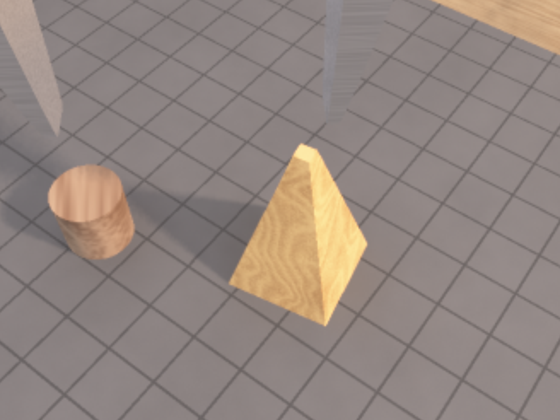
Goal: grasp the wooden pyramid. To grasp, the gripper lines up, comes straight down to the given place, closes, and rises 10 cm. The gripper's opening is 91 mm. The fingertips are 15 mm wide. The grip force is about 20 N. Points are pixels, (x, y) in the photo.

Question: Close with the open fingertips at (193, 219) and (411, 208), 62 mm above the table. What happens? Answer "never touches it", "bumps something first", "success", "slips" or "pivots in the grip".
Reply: slips
